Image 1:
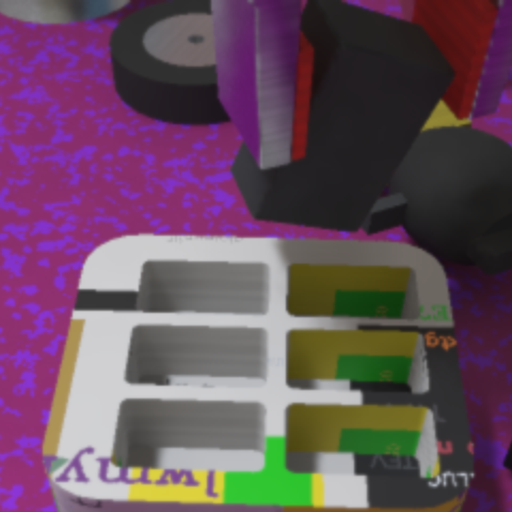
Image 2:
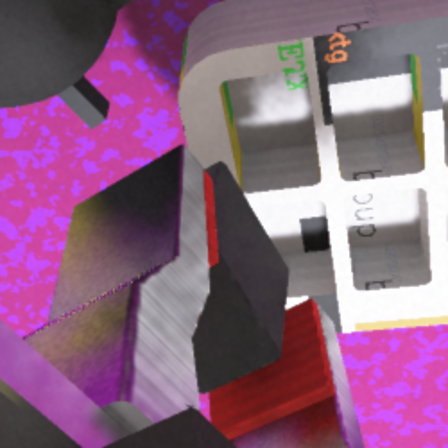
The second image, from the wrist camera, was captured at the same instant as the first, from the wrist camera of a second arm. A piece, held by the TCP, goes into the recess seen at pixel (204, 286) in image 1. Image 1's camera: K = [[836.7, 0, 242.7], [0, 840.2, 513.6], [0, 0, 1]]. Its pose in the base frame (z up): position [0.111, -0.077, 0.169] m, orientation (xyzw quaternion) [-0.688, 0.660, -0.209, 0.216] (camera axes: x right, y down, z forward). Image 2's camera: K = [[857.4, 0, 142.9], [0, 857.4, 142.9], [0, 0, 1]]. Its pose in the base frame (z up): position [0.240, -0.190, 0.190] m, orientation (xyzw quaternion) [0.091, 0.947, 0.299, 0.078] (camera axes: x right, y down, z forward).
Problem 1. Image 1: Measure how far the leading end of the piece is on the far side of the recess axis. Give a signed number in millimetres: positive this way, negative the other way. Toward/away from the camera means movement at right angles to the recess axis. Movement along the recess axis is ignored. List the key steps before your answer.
Image 1: leading end at [294, 202], recess at [204, 286]
Image 2: leading end at [223, 233], recess at [292, 252]
Let g be the gap along the axis, d the offset away from image 1's camera, and s the offset to the right in image 1
s ≈ 18.3 mm
In image 1 it looks 15.9 mm out along the axis: 0.77 g + 0.64 d - 0.04 s = 15.9
In image 2 it looks -12.7 mm across the axis (right is positive): -0.99 d - 0.1 s = -12.7
Solving: g = 12.5 mm, d = 11.0 mm
=> 11.0
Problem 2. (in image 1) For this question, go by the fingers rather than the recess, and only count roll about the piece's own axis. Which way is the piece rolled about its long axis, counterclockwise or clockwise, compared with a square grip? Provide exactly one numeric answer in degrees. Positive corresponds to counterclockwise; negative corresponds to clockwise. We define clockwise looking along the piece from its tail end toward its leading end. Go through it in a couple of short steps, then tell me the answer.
Across its leading end, its midline runs from [241, 194] to [343, 209]
Square in the fingers, that would run from [242, 196] to [342, 208]
So it's rolled about 3° clockwise
=> -3
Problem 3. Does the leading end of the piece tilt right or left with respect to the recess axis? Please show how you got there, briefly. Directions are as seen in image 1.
Leading end at [294, 202]
30 mm back along its center line: [369, 64]
If it were straight, that would be at [303, 50]
The difference has a component of 67.5 px right
At about 5.7 px/mm, that's 67.5 / 5.7 = 11.8 mm
Its tail end leans asin(11.8 / 30) = 23° that way, so its leading end points left
=> left
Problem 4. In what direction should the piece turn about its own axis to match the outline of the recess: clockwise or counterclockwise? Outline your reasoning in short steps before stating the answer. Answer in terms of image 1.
Across its leading end, its midline runs from [241, 194] to [343, 209]
Matched to the recess, that would run from [237, 179] to [347, 224]
So it's rolled about 22° counterclockwise
=> clockwise
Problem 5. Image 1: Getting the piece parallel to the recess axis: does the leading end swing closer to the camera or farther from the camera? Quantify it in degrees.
1° farther
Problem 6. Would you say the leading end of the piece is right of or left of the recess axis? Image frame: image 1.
right
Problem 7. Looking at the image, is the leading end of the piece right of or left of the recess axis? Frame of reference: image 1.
right
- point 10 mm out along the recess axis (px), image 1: [202, 246]
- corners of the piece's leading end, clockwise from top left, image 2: [159, 196], [222, 161], [288, 272], [225, 303]
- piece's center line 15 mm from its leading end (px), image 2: [214, 261]
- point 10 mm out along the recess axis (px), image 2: [294, 285]
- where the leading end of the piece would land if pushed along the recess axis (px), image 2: [224, 192]
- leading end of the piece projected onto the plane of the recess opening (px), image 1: [291, 253]
